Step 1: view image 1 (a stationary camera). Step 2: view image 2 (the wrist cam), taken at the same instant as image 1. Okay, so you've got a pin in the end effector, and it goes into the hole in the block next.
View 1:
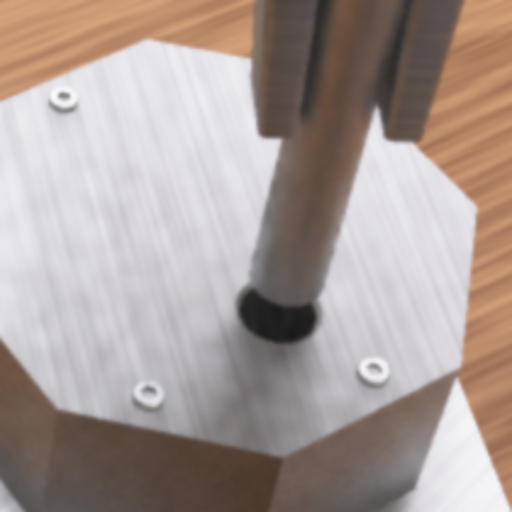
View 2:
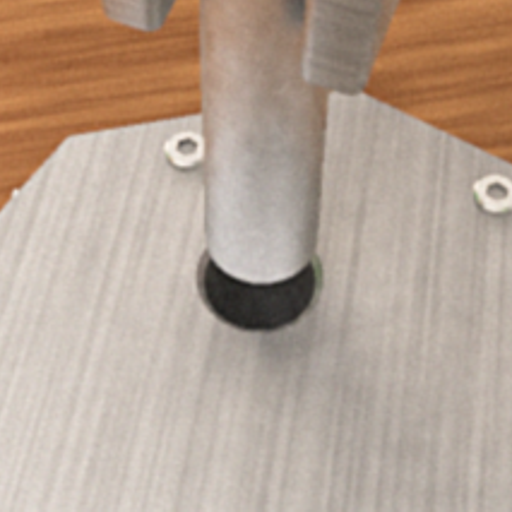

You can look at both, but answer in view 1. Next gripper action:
It's lined up and straight, so slide it straight in.
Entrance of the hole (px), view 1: (278,309)
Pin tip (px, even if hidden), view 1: (285,281)
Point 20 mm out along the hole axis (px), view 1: (304,213)
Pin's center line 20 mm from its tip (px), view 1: (312,180)
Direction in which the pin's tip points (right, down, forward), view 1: [-0.02, 0.65, 0.76]
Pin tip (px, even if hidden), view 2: (261,238)
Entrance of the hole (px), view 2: (259,276)
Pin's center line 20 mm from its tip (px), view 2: (265,96)
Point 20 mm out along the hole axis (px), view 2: (264,143)
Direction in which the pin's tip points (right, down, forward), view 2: [-0.02, 0.72, 0.69]
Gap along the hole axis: 6.1 mm
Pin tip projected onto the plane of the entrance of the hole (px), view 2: (260,276)
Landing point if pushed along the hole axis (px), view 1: (278,309)
